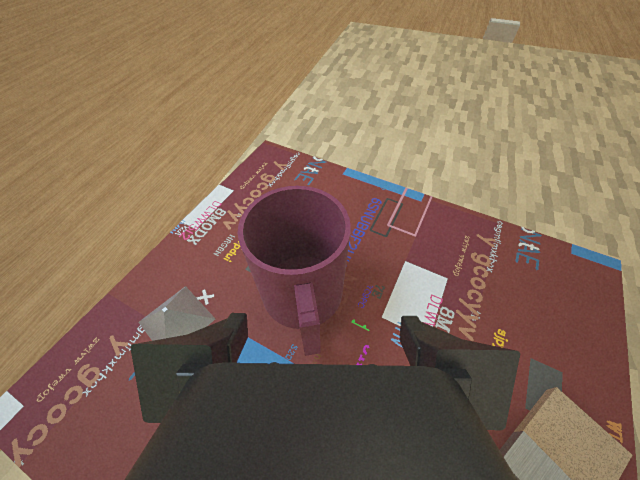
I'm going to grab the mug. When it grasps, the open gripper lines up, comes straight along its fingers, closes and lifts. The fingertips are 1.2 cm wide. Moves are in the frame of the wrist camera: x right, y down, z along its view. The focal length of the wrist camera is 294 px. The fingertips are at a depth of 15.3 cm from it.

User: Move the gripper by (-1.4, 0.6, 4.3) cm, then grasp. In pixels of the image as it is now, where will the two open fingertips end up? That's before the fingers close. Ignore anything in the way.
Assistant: (242, 316) and (360, 317)

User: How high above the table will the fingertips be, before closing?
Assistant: 6.4 cm

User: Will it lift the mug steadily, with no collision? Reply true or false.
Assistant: true

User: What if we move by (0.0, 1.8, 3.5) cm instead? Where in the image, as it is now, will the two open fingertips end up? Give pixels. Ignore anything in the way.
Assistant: (261, 338) and (385, 340)

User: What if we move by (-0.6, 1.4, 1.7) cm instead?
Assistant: (244, 340) and (381, 343)

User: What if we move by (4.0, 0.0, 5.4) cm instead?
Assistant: (324, 303) and (436, 305)

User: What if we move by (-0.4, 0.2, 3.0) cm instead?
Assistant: (252, 315) and (379, 317)
